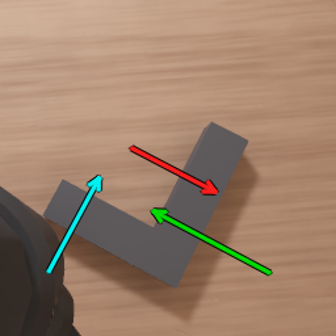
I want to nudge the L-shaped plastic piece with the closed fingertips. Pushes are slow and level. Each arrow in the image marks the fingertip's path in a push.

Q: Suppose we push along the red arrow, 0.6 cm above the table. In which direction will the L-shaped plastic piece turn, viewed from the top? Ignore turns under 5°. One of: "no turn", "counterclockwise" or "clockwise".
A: clockwise
